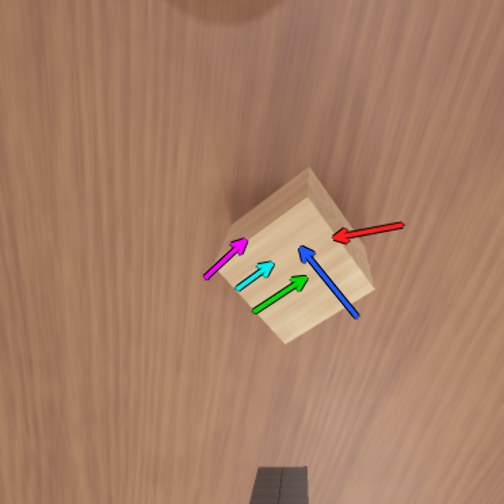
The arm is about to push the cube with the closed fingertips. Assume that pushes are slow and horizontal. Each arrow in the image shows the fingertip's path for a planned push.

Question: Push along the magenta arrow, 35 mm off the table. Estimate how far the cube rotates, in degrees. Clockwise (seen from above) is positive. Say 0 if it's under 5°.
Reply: 25
